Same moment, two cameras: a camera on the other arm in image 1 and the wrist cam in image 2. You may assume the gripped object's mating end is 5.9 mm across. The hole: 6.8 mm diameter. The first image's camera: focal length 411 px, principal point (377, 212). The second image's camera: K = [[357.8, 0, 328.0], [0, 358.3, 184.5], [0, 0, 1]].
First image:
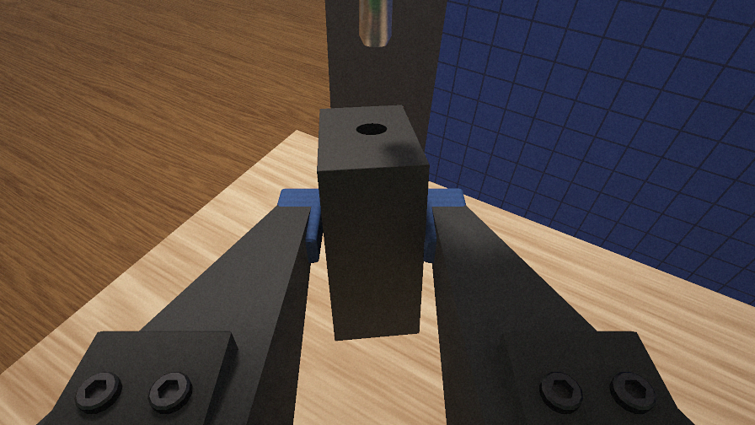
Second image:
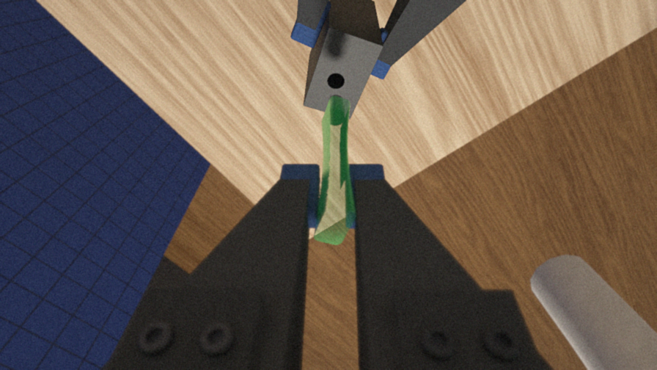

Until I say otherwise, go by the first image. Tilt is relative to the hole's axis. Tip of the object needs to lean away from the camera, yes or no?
No

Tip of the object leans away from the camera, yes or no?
Yes

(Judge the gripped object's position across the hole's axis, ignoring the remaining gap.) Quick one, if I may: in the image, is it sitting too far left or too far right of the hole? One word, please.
right

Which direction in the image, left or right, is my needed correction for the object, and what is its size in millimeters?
Left, 1.1 mm

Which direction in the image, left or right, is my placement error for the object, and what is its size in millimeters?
Right, 1.1 mm

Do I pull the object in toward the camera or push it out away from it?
Push it out away from the camera, 2.5 mm.
